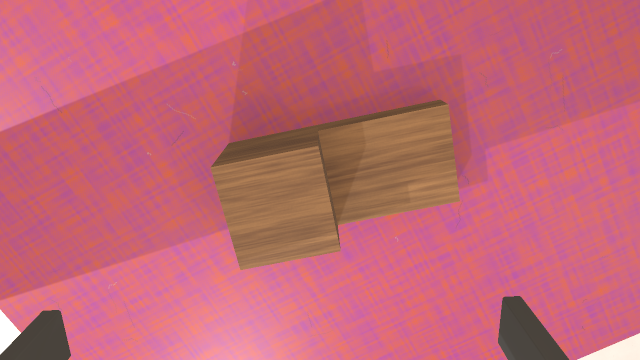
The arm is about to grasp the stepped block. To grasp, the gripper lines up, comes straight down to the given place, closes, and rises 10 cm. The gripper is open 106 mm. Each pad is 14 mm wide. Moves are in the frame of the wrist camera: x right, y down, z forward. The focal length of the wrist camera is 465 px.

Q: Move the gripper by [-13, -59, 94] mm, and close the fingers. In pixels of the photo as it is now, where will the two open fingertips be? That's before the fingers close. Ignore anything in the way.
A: [152, 131] and [389, 124]

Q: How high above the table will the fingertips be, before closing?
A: 18 mm

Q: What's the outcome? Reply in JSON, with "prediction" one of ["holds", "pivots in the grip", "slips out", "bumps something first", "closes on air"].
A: {"prediction": "slips out"}
